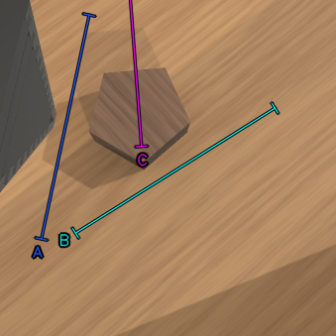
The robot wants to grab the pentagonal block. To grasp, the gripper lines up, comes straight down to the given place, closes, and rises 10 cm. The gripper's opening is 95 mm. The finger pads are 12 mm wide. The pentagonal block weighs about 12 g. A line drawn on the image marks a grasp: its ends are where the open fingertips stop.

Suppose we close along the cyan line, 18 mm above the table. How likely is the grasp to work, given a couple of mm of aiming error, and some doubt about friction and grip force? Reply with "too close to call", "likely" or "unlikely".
unlikely
